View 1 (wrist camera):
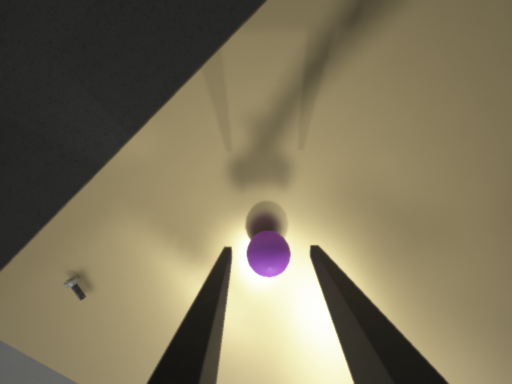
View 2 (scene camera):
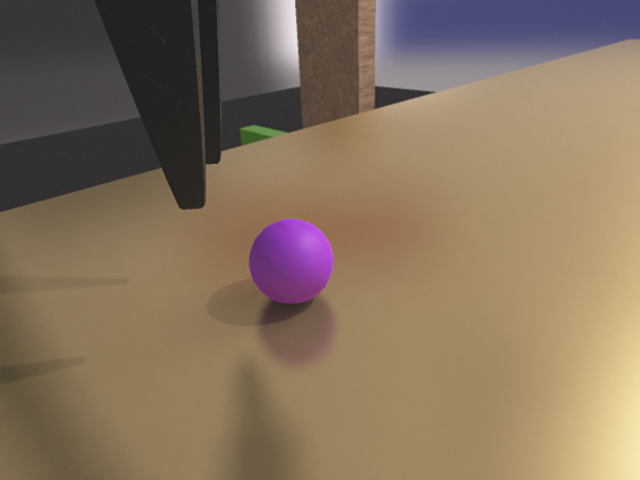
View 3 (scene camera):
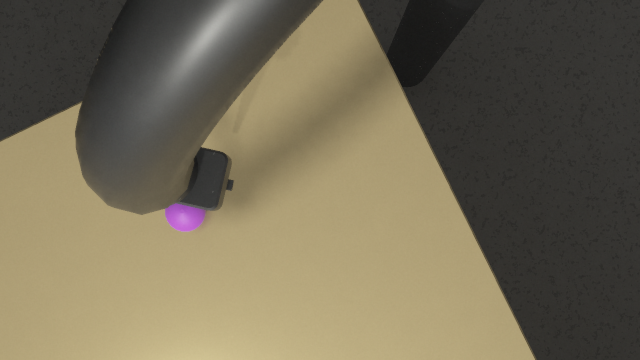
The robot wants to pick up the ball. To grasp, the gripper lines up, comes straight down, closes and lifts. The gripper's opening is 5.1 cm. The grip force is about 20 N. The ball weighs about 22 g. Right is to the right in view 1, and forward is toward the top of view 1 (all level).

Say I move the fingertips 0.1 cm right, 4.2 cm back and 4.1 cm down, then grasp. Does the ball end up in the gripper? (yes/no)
yes

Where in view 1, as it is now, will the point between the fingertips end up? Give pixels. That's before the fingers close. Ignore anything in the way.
(267, 262)

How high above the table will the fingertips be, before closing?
2.3 cm

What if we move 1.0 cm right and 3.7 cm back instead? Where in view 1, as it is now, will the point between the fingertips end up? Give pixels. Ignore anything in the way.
(284, 294)

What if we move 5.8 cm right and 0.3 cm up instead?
(360, 252)

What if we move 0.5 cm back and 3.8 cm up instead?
(277, 306)
